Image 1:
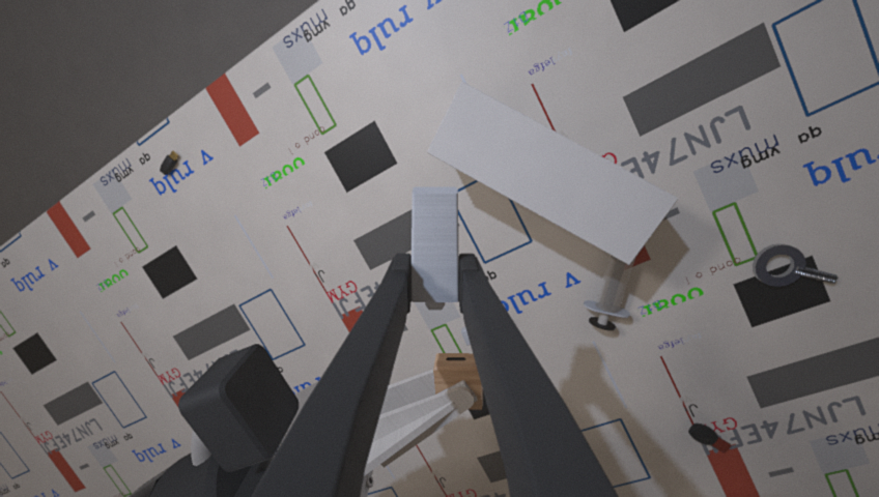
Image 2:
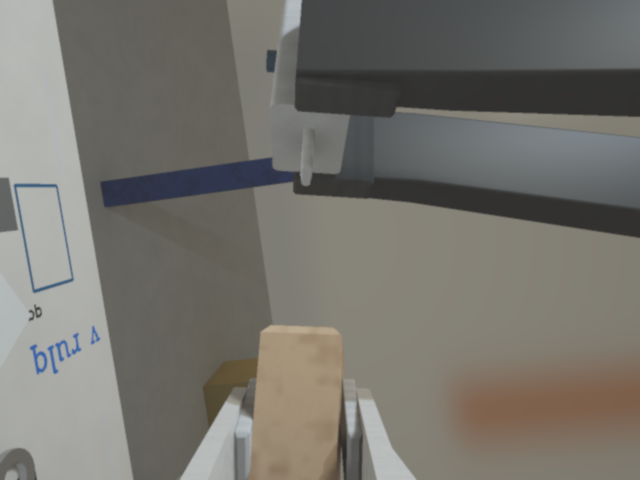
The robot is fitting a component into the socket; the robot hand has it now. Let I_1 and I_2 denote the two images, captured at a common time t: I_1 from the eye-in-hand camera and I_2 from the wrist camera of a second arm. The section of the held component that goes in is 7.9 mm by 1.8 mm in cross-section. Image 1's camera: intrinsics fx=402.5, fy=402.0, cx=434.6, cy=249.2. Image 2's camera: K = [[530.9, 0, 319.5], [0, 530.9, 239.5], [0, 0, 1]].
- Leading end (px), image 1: (435, 309)
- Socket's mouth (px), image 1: (456, 359)
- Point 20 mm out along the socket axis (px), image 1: (453, 317)
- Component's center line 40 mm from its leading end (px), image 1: (435, 213)
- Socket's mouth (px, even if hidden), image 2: (304, 335)
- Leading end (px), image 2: (306, 176)
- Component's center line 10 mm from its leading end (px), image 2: (309, 124)
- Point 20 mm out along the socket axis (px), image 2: (311, 216)
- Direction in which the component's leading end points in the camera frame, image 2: [-0.04, 0.91, -0.41]
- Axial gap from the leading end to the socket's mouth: 23.9 mm
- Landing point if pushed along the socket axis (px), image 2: (296, 327)
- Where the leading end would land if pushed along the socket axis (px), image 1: (439, 358)
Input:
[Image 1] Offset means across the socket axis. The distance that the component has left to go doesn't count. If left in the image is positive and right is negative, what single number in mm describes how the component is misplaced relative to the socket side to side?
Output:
+6.9 mm
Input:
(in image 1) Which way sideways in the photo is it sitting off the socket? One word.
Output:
left
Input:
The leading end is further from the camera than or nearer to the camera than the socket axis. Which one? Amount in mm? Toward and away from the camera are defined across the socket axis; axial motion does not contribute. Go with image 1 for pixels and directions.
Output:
Further, 1.4 mm
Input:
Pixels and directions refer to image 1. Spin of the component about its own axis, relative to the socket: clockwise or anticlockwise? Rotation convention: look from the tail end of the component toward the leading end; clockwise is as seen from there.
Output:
Anticlockwise
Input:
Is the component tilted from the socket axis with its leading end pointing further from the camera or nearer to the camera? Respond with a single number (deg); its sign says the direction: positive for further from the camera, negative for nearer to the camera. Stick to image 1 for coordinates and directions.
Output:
-0.1
